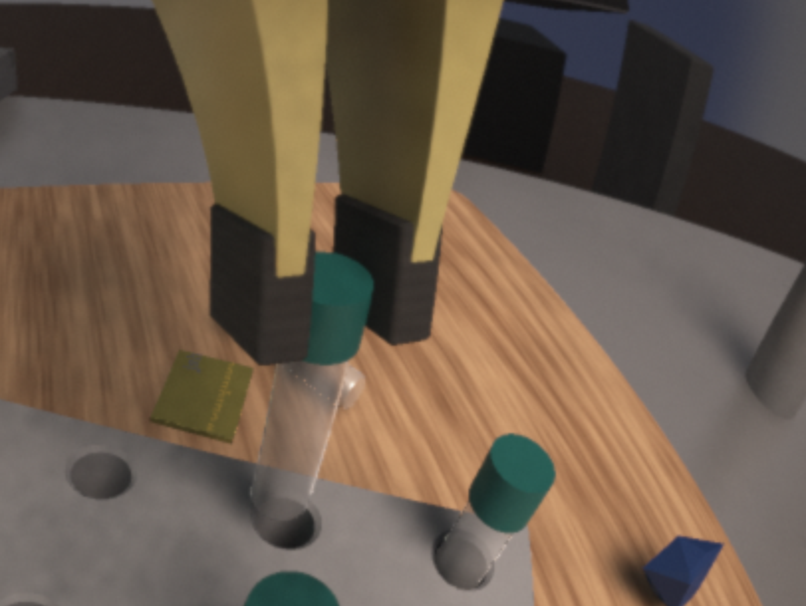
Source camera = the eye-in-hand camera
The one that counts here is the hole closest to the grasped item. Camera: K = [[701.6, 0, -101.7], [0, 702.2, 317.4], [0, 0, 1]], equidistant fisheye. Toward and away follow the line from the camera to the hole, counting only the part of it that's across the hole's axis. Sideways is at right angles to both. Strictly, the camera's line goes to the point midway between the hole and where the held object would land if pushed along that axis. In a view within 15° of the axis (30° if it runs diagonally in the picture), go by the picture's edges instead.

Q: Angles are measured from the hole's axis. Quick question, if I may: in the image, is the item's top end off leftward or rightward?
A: It is off 2.8° leftward.
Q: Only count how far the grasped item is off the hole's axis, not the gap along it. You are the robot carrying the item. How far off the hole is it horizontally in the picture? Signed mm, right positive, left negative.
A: -2.9 mm
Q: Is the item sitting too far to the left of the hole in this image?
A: Yes
